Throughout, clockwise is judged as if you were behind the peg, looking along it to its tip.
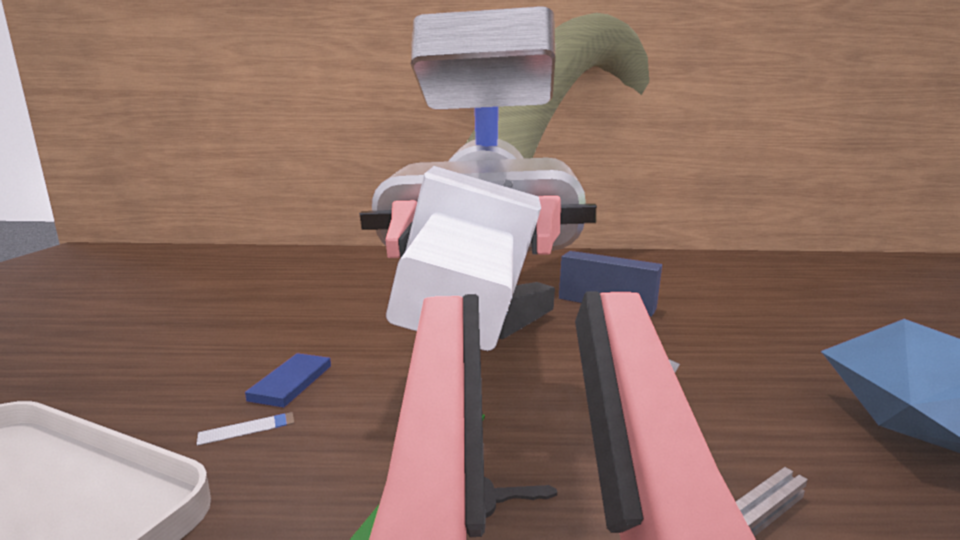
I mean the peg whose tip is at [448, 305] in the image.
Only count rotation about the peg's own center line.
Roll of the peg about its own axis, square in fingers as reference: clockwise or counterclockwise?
Counterclockwise
